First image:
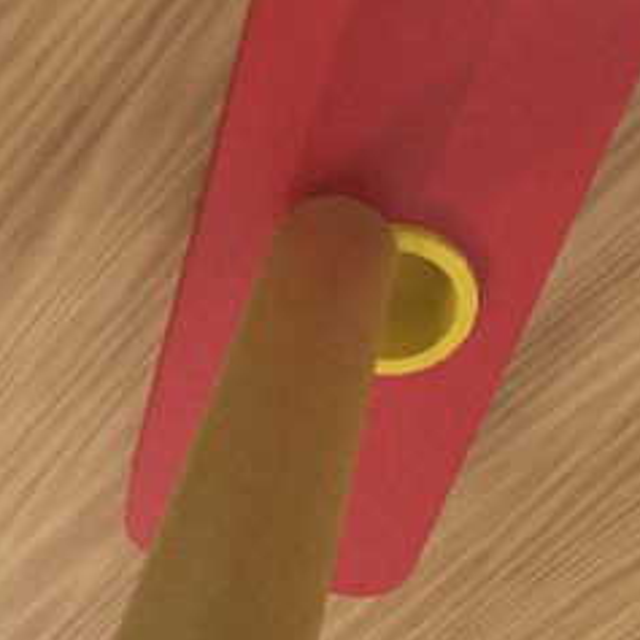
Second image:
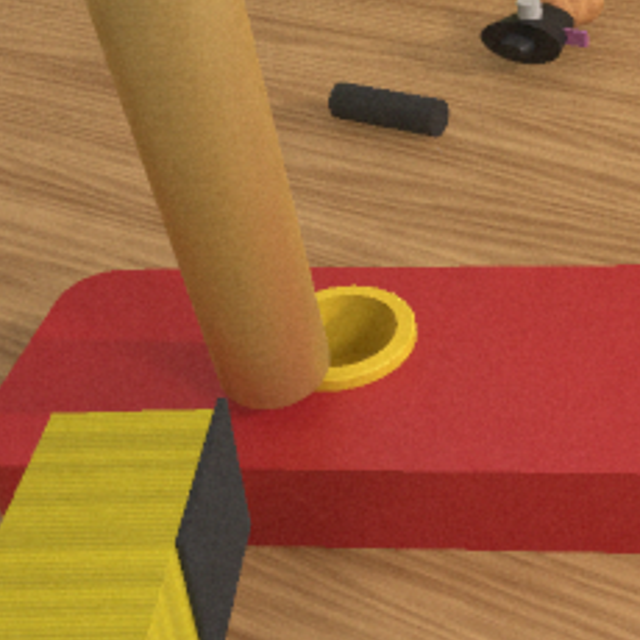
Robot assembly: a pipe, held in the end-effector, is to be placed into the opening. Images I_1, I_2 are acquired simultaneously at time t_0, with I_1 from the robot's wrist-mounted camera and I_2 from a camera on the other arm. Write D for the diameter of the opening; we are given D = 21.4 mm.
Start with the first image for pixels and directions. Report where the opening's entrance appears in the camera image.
(391, 307)

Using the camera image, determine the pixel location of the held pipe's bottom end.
(335, 251)

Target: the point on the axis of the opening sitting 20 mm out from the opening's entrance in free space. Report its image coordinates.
(400, 384)

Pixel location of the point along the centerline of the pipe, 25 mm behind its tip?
(307, 344)

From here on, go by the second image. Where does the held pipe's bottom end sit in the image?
(274, 364)

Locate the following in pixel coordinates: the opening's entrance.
(339, 329)

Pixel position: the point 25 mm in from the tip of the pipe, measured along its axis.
(245, 265)

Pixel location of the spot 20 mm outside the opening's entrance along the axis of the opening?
(321, 239)

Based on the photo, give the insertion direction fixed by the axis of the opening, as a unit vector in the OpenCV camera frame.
[0.08, 0.82, 0.56]

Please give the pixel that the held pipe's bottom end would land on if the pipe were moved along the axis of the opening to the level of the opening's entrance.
(276, 372)

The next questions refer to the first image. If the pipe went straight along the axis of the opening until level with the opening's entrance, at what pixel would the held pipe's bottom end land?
(334, 245)

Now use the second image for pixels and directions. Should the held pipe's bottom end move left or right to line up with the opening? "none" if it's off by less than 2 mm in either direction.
Right

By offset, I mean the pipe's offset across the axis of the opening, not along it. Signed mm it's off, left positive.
12.5 mm

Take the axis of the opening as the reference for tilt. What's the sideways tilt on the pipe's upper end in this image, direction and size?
Left, 1.7°

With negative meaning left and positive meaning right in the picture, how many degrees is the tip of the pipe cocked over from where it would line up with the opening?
1.7°

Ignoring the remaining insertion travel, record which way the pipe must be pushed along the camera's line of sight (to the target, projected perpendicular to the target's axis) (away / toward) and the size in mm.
Away, 8.1 mm

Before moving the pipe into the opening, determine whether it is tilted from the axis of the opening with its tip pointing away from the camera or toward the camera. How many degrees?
Away, 10.3 degrees

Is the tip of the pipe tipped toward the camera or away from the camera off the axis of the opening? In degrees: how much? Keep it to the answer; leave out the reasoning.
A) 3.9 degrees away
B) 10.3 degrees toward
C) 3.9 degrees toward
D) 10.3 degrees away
D
